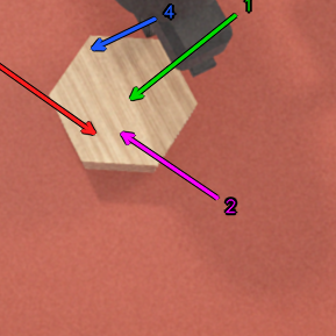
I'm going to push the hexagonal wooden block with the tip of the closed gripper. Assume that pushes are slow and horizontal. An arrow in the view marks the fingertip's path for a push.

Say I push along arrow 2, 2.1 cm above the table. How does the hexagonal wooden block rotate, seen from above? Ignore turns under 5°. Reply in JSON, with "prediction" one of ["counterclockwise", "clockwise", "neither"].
{"prediction": "clockwise"}
